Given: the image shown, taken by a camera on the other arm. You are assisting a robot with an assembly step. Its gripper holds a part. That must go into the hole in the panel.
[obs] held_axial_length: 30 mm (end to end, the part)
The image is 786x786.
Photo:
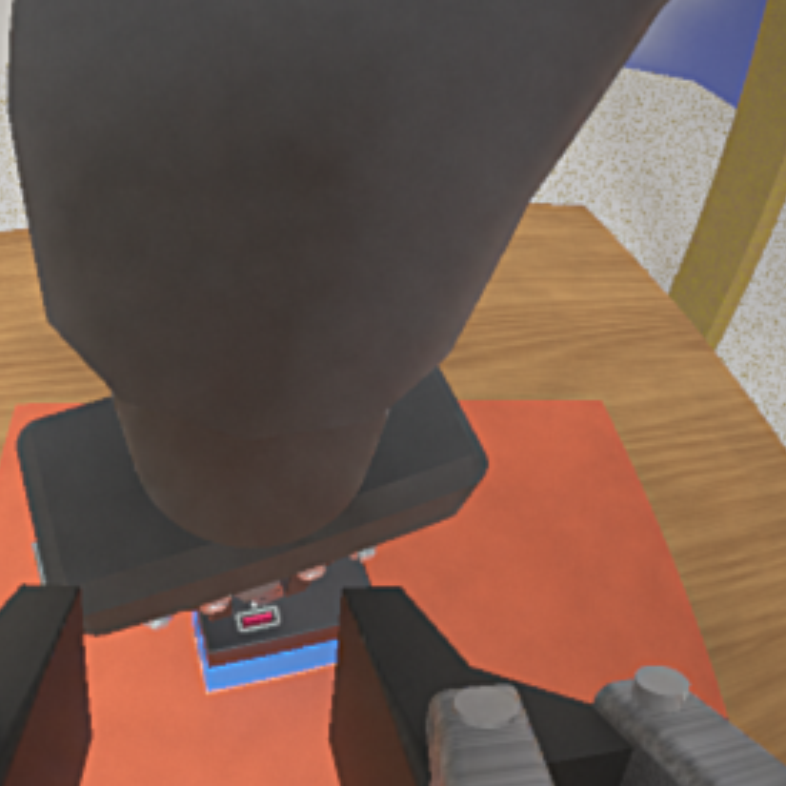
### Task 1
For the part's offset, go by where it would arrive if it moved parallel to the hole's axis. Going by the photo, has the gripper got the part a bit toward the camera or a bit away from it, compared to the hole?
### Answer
A bit away from the camera, 4.6 mm.

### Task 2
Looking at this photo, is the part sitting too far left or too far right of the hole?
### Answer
It's sitting too far right.

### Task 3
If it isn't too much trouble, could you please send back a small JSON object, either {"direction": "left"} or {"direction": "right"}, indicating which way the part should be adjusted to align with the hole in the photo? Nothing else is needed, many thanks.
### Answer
{"direction": "left"}

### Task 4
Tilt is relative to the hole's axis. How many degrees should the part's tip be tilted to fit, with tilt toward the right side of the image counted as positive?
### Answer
-25°
